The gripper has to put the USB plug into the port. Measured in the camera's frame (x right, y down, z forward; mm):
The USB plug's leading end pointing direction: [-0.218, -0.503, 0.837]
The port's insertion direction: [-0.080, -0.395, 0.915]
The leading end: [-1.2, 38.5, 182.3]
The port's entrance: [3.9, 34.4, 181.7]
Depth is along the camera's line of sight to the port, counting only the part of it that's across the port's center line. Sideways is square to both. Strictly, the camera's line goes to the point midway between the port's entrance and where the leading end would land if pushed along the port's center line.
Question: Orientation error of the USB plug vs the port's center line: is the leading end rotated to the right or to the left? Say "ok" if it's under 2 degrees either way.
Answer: Left
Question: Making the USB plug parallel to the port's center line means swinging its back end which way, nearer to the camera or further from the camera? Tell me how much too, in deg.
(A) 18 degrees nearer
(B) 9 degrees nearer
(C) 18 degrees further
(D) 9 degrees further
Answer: B
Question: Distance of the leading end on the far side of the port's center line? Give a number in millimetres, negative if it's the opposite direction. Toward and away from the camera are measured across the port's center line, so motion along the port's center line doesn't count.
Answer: 3
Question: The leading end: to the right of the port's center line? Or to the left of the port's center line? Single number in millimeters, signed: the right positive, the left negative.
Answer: -6
